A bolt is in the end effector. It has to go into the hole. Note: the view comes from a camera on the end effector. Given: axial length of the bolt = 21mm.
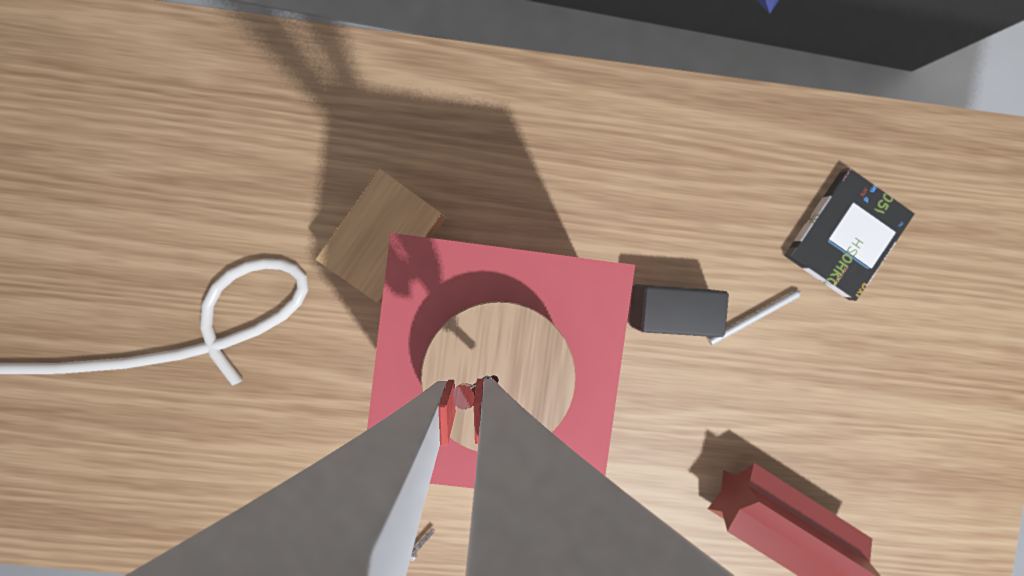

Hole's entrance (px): (493, 380)
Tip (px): (487, 379)
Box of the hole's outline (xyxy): [488, 375, 498, 385]
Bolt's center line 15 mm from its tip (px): (470, 391)
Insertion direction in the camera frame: [-0.04, -0.05, 1.00]
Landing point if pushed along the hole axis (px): (488, 371)
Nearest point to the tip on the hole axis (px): (493, 388)
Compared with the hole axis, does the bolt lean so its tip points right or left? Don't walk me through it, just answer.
Right
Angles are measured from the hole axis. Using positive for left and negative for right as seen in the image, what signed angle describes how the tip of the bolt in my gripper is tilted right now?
-19.0°
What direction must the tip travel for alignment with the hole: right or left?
Right
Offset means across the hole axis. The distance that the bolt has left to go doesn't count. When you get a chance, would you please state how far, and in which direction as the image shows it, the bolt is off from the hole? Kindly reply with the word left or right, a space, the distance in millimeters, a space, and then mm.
left 1.9 mm
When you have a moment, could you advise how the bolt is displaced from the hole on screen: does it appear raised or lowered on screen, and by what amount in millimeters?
Raised, 2.9 mm
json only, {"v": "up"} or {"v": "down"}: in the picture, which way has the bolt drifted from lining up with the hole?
{"v": "up"}
